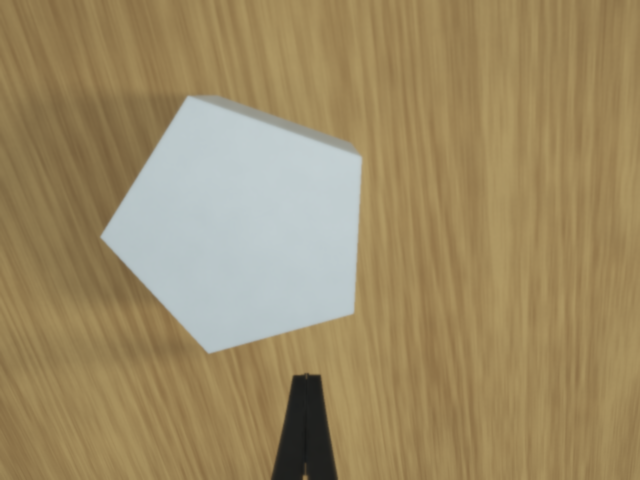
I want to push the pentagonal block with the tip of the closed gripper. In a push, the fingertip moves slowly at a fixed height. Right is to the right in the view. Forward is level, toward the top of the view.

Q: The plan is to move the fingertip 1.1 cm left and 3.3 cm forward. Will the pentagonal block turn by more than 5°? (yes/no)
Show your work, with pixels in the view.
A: The push goes from (307, 381) to (269, 290).
In the view, it goes mostly up.
The center of mass is at (251, 221). Projected to the push's height, it's at (248, 227).
The push's line passes through the center of mass.
Pushing up, through the center of mass, slides it with almost no turn.
Answer: no

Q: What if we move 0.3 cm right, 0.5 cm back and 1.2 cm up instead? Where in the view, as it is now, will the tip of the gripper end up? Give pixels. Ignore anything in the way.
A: (317, 419)

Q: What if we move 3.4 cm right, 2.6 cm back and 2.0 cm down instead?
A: (394, 401)

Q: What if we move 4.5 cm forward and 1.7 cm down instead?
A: (306, 235)
